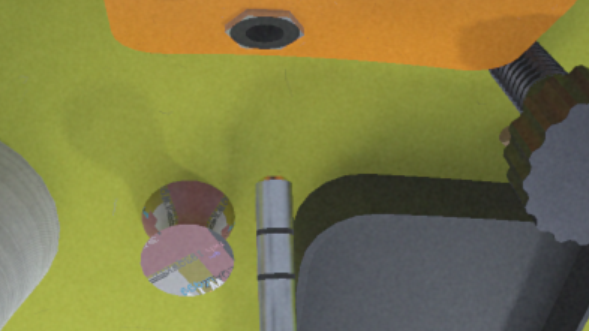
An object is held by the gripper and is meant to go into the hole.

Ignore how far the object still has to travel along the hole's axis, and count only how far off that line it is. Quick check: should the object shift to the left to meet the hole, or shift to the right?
It should shift to the left.

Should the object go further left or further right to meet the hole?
left

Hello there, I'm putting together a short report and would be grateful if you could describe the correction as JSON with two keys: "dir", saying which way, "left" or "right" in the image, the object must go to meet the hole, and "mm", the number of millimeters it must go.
{"dir": "left", "mm": 1.3}

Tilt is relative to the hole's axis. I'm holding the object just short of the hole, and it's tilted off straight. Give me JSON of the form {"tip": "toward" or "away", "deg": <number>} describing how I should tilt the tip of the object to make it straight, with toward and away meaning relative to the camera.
{"tip": "away", "deg": 2}
